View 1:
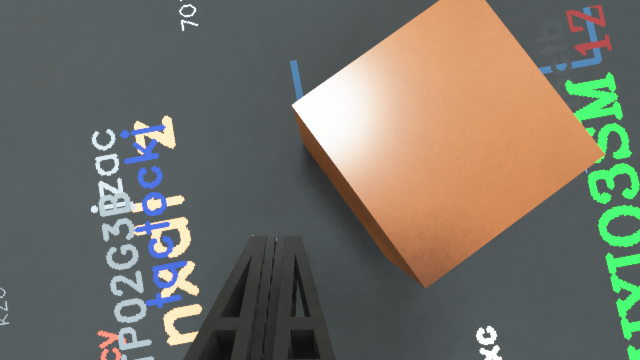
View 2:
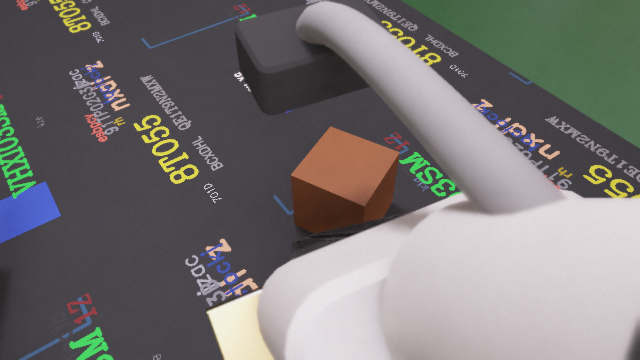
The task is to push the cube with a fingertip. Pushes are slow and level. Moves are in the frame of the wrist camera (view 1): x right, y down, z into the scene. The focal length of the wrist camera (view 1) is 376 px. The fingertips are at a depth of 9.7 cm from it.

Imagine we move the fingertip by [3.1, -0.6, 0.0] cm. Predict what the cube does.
It slides, and turns counterclockwise by about 20° (seen from above).

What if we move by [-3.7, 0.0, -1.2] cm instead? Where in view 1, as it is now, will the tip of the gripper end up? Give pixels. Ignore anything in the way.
[107, 257]

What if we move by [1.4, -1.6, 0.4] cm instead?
[332, 185]
